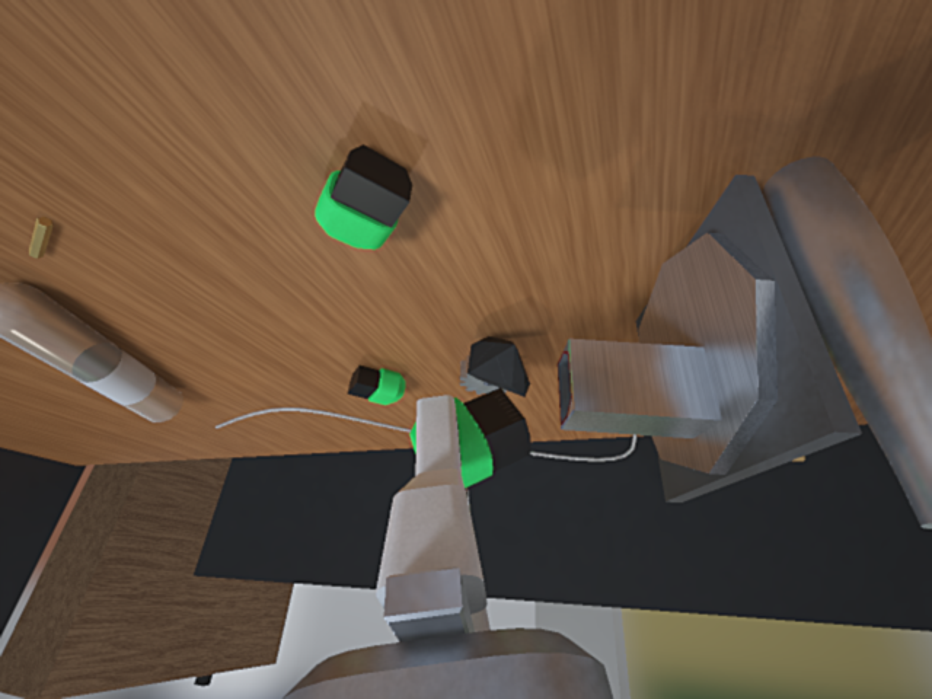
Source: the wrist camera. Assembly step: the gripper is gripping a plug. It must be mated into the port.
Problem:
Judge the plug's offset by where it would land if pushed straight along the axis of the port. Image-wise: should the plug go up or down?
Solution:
Up

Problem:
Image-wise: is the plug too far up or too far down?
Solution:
Too far down

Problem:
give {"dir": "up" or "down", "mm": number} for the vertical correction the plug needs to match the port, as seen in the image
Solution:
{"dir": "up", "mm": 11.5}

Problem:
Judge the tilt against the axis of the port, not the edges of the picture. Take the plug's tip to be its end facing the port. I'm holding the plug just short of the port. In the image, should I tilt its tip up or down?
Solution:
Down

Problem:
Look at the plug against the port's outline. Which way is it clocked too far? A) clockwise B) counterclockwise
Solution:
B

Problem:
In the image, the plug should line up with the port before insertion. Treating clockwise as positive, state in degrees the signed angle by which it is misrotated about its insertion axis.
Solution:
-22°

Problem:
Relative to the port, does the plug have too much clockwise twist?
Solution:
No.

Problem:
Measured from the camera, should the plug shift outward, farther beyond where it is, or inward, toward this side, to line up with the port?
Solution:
Outward

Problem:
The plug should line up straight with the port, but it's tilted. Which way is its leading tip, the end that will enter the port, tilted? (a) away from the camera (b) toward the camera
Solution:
a
